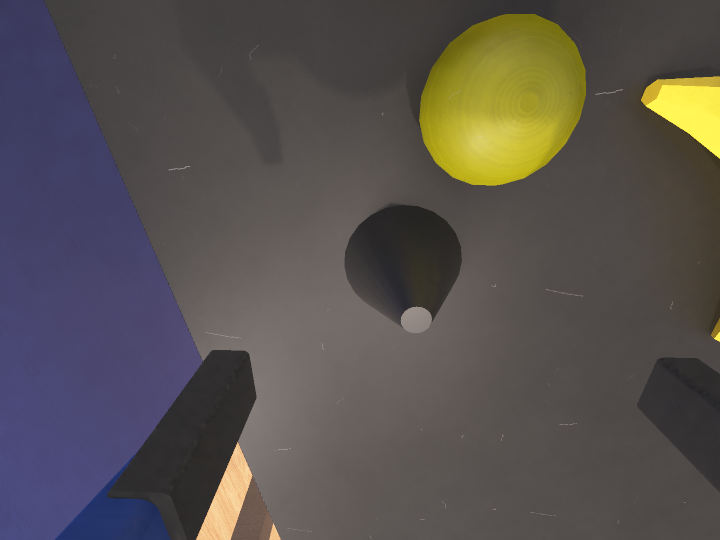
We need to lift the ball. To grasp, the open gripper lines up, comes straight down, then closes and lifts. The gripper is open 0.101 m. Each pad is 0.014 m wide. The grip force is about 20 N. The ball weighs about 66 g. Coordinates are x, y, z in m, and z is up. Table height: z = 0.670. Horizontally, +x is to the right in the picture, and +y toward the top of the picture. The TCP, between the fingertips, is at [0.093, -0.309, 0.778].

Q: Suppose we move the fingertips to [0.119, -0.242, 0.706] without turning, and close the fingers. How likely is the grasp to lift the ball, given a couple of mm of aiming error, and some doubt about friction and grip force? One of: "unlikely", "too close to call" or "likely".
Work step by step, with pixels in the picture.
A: Open fingertips: [360, 108] and [629, 107]
Their height above the table: 0.036 m
Way in: clear.
The fingers overlap it by 0.023 m from their tips.
Width at the pads: 0.056 m
Once gripped, the pads press on it about 10° from head-on.
Weight: about 66 g
Center of mass: [495, 108], 0.001 m horizontally from the middle of where it's gripped
The pads can hold that.
Answer: likely
